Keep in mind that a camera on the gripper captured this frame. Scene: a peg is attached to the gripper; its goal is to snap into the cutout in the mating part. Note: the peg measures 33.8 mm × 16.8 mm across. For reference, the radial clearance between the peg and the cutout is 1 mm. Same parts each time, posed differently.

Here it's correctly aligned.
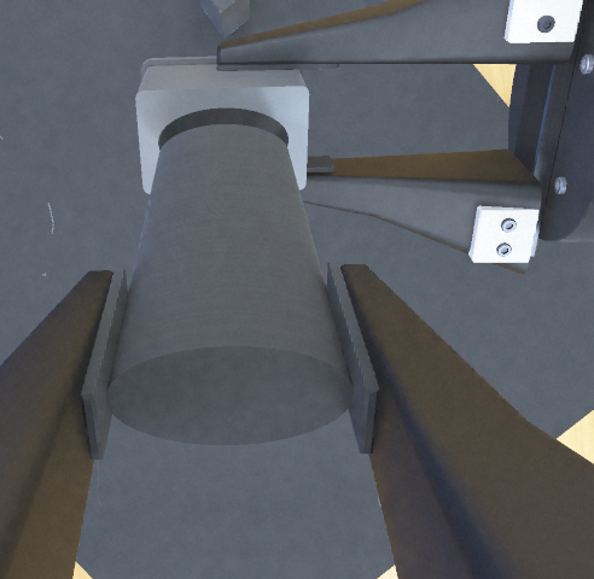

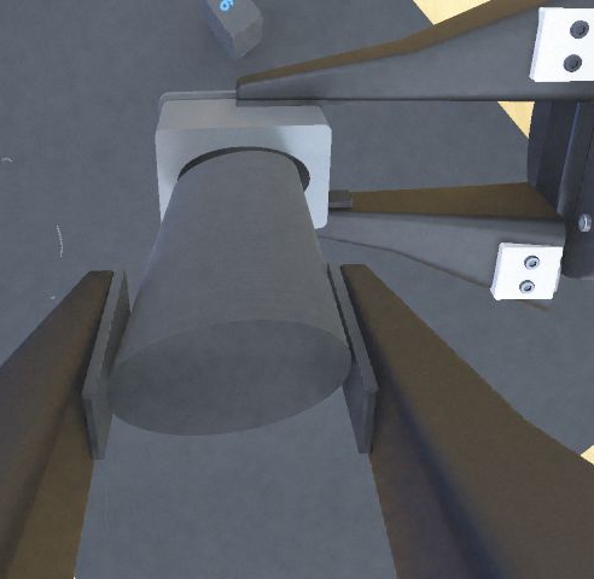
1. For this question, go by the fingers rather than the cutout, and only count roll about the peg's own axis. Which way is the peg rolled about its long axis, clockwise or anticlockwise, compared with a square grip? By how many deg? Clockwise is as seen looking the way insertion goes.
11.4° anticlockwise
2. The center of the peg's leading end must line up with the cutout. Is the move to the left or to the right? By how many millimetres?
2 mm right
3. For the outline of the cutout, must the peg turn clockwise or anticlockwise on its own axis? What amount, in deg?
11.5° clockwise
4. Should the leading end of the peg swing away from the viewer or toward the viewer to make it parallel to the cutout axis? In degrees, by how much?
5.6° toward
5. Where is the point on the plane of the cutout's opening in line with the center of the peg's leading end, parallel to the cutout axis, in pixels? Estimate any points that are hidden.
(234, 179)
